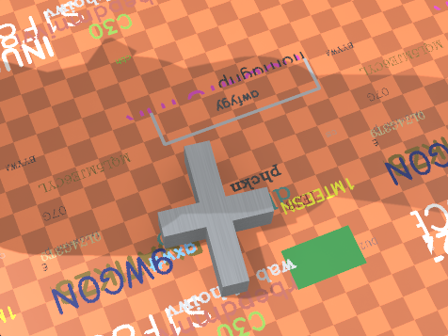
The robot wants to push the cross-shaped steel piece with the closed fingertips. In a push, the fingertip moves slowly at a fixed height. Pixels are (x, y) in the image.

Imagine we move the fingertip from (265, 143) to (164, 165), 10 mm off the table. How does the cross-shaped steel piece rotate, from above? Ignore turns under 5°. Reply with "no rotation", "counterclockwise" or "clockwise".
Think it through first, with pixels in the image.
In the image, it goes mostly left.
The center of mass is at (215, 218).
The push's line passes above the center of mass.
Pushing left, above the center of mass, turns it counterclockwise.
Answer: counterclockwise
